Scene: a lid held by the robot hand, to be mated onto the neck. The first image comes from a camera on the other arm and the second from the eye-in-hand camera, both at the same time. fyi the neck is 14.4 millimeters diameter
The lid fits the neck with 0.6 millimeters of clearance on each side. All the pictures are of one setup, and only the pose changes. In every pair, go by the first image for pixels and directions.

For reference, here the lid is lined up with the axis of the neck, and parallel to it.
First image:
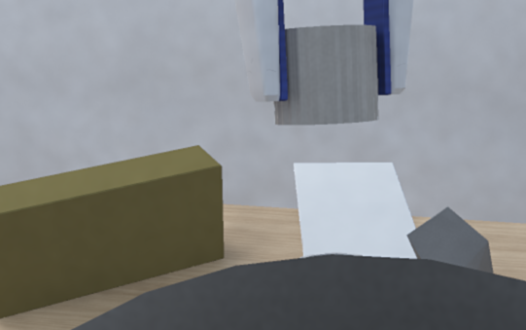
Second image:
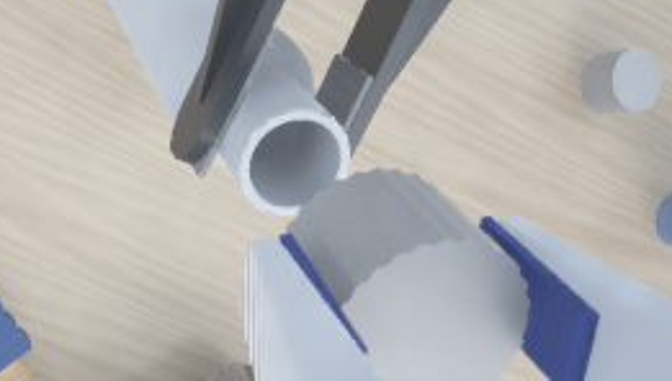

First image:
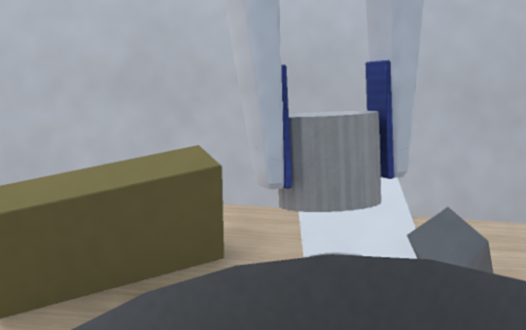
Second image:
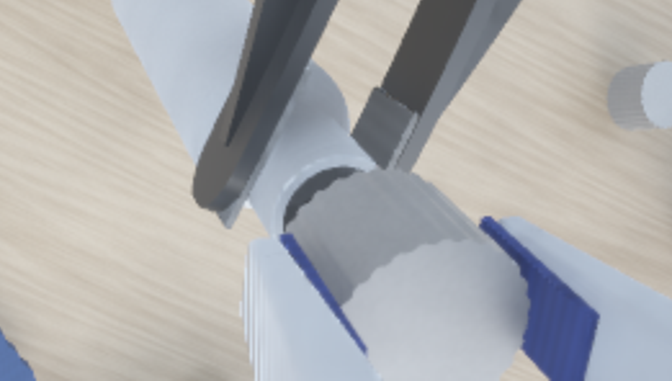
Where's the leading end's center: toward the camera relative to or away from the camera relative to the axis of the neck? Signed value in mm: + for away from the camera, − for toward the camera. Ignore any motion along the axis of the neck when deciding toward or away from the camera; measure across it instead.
0
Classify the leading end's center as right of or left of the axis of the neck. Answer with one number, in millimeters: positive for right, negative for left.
0
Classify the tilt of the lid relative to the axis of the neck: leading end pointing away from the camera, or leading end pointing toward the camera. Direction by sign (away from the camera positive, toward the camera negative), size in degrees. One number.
0
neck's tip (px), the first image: (331, 259)
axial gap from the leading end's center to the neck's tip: 11 mm

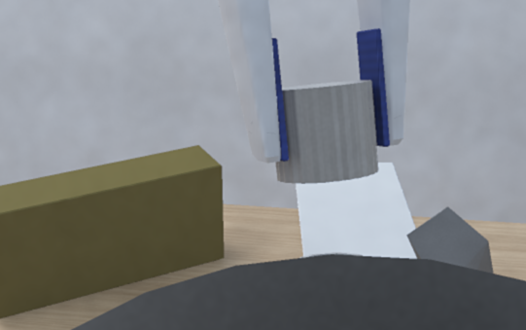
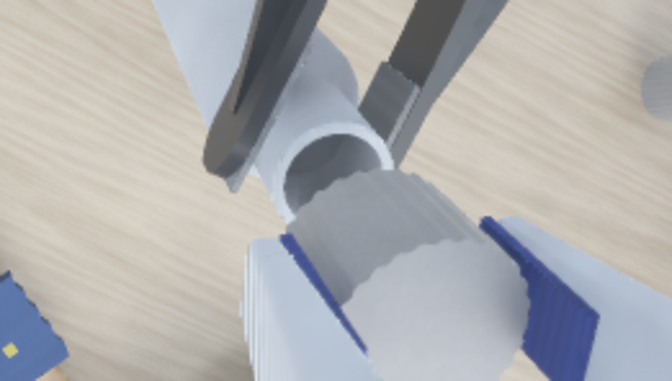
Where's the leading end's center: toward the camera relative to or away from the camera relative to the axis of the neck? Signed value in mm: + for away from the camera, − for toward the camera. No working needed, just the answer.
2
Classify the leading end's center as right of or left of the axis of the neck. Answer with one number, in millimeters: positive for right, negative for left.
0
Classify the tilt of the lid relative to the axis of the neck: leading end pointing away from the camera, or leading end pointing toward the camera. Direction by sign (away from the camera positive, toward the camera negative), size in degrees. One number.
2
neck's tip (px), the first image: (331, 259)
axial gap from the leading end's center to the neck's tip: 16 mm

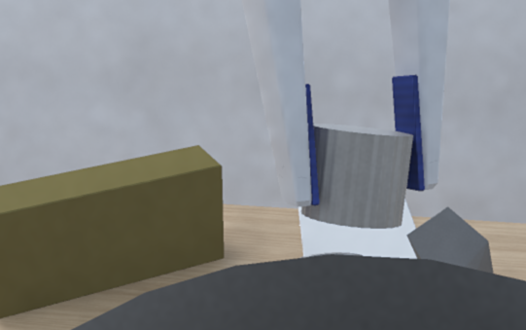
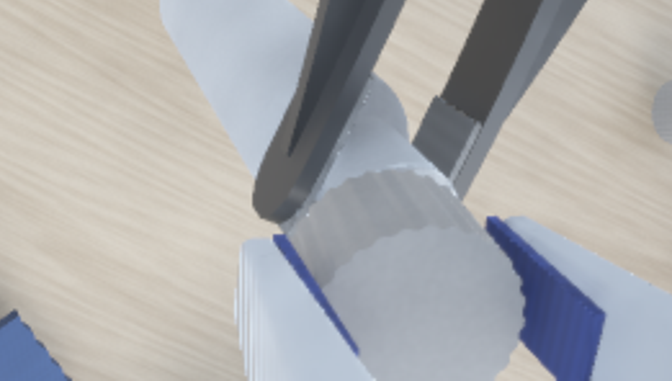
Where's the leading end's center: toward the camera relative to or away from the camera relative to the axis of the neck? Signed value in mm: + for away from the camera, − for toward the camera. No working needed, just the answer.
2
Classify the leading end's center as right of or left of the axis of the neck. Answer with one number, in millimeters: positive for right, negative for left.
4
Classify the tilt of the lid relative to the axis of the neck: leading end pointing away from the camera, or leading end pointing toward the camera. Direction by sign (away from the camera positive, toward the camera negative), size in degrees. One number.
0
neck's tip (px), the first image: (331, 259)
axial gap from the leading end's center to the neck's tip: 8 mm

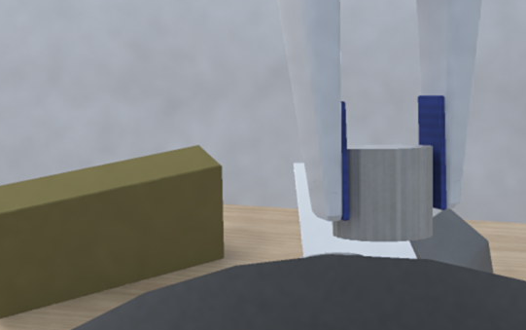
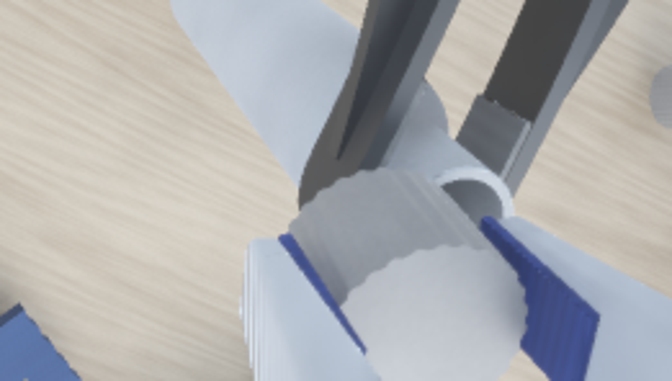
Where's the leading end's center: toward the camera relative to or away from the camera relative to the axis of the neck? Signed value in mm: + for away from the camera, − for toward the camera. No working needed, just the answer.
5
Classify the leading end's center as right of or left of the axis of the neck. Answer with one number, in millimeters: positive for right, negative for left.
10
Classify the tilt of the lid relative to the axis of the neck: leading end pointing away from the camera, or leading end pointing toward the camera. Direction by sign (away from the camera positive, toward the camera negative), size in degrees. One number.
-2
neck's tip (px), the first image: (331, 259)
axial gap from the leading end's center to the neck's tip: 4 mm
